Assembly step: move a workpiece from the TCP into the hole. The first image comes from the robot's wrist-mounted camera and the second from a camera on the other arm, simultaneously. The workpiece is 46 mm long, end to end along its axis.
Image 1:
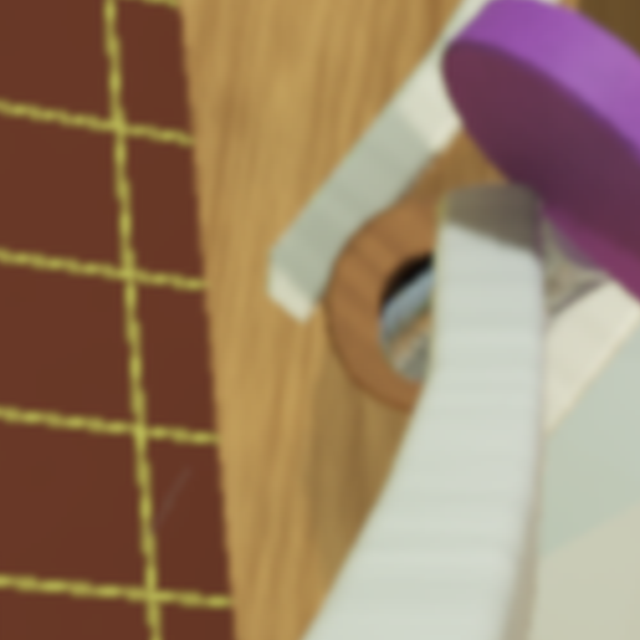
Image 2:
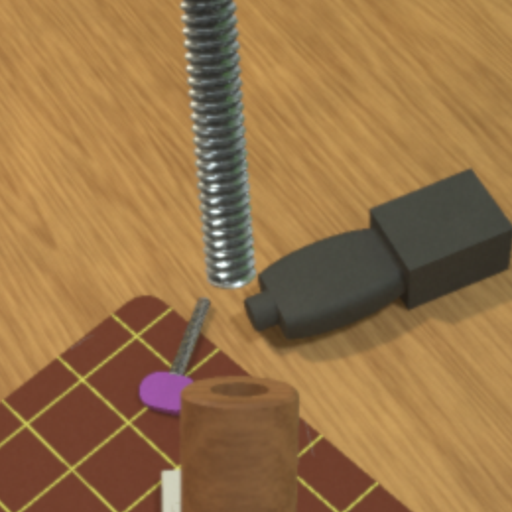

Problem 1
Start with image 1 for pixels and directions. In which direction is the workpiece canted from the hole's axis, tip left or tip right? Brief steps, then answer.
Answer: Tip at x=424, y=336
30 mm back along its center line: x=580, y=233
If it were straight, that would be at x=398, y=352
The difference has a component of 181.0 px right
At about 23.58 px/mm, that's 181.0 / 23.58 = 7.7 mm
Its rear end leans asin(7.7 / 30) = 15° that way, so its tip points left
Answer: Left
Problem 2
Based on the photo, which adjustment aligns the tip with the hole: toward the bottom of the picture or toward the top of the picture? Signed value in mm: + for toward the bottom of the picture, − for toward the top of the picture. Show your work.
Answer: Tip at x=424, y=336, hole at x=431, y=305
Gap along the axis ≈ 10.8 mm
Pushed straight in, it lands at x=431, y=331
Its miss has a component of 25.9 px toward the bottom of the picture
Scale that way ≈ 18.57 px/mm
Offset = 25.9 / 18.57 = 1.4 mm
Answer: -1.4
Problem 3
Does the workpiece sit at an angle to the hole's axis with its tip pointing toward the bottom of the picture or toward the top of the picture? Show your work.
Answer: Tip at x=424, y=336
30 mm back along its center line: x=580, y=233
If it were straight, that would be at x=398, y=352
The difference has a component of 119.4 px toward the top of the picture
At about 23.77 px/mm, that's 119.4 / 23.77 = 5.0 mm
Its rear end leans asin(5.0 / 30) = 10° that way, so its tip points toward the bottom of the picture
Answer: Down
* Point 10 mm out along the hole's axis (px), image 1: x=425, y=308
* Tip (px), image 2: x=231, y=278
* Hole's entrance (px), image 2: x=239, y=389
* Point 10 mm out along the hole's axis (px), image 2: x=240, y=289
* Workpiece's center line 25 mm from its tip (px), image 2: x=209, y=19
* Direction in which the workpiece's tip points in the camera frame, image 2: [0.10, 0.83, 0.55]
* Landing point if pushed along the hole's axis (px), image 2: x=230, y=386
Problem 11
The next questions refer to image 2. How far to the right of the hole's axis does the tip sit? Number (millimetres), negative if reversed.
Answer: -0.9
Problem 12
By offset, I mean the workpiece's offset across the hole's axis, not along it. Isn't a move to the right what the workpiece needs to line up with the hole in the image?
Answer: Yes
